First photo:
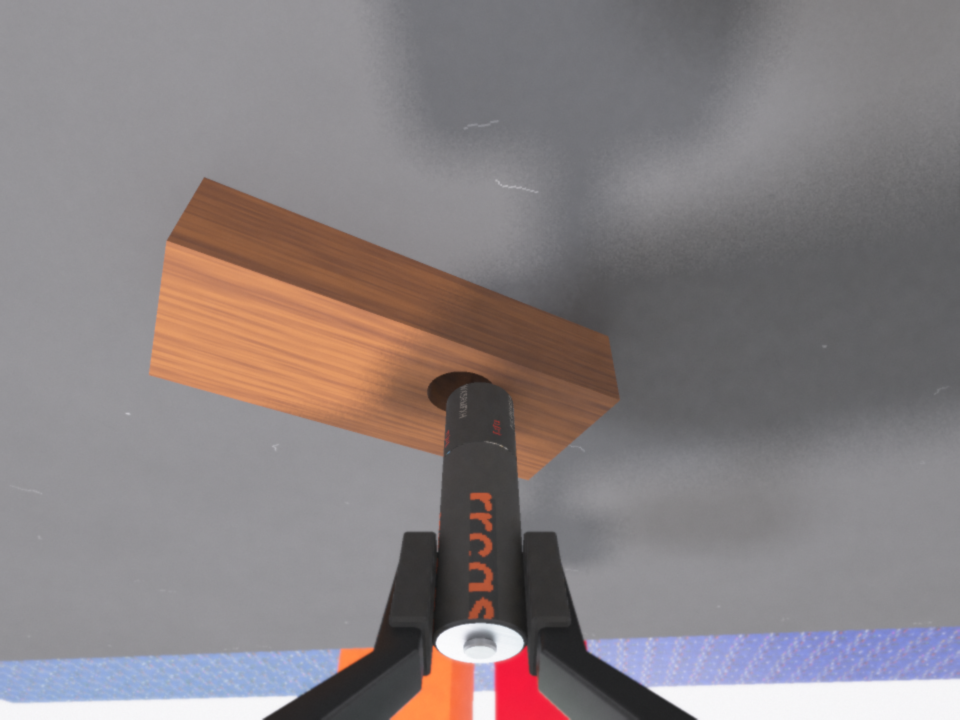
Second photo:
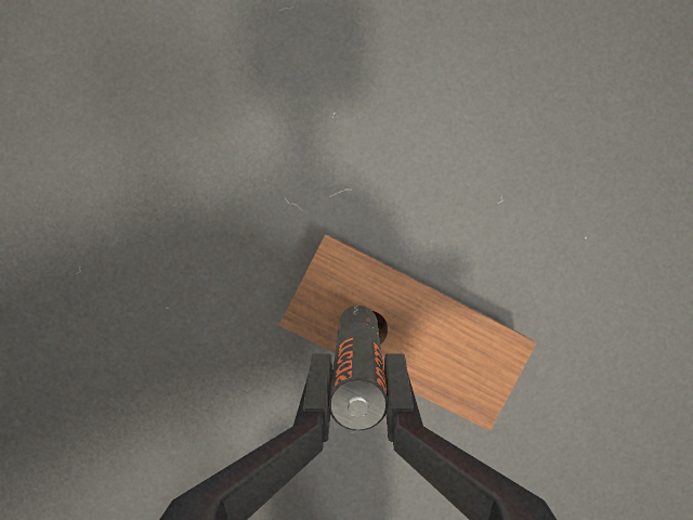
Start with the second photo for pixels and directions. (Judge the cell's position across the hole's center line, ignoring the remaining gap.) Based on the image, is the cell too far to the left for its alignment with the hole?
Yes
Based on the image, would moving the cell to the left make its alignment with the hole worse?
Yes
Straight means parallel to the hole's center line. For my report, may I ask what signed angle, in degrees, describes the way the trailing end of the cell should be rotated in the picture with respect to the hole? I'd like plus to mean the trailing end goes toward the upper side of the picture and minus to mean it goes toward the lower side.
+8°
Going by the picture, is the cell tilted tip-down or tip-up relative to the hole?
tip-up
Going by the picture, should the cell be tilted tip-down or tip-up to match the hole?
tip-down
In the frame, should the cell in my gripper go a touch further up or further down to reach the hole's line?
down
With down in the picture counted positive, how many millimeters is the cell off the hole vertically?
-2.7 mm
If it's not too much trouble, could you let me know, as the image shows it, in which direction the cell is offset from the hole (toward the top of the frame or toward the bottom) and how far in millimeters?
Toward the top of the frame, 2.7 mm
